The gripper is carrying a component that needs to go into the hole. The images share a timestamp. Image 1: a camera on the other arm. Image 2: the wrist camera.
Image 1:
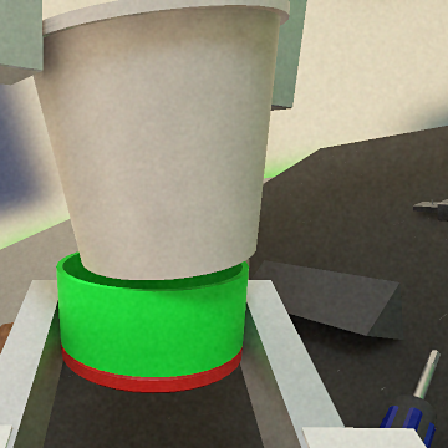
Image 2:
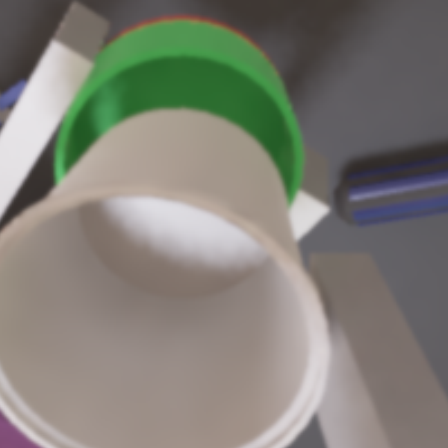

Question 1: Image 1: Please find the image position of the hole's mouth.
(151, 262)
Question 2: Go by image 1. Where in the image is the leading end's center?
(167, 249)
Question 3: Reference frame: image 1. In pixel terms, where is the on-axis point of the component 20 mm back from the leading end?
(160, 163)
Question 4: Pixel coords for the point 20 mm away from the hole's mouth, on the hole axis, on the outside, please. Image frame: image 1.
(152, 181)
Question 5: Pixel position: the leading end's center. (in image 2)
(177, 210)
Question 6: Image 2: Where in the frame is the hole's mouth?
(177, 170)
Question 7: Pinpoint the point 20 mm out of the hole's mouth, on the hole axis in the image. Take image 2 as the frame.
(177, 217)
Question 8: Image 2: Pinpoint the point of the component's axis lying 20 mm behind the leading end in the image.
(164, 262)
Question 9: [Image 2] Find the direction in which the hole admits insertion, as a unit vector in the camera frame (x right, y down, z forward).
[0.08, -0.52, 0.85]
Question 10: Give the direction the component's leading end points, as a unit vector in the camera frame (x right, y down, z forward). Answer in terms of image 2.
[0.20, -0.52, 0.83]
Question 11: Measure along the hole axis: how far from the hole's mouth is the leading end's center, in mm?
4.5 mm
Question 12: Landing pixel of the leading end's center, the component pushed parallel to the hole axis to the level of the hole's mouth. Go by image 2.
(177, 200)
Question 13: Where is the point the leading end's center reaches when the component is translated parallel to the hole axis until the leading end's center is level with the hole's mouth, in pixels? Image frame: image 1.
(166, 268)
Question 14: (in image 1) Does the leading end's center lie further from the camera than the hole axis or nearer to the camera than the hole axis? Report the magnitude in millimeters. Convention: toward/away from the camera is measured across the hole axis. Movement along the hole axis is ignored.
nearer, 5.3 mm
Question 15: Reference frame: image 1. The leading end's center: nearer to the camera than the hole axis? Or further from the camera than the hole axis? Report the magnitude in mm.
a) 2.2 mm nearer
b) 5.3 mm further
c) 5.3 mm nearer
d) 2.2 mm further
c
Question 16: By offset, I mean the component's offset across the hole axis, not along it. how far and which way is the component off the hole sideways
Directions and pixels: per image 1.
3.8 mm right
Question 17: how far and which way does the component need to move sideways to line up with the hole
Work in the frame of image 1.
3.8 mm left
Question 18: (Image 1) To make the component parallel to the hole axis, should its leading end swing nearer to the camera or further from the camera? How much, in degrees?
nearer, 3.8°
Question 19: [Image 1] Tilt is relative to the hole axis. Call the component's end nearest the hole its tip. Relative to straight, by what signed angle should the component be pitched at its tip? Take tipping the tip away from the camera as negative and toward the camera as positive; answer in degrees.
+3.8°
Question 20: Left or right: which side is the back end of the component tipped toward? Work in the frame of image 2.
Left
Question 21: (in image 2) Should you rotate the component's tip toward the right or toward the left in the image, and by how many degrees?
Toward the left, 6.6°
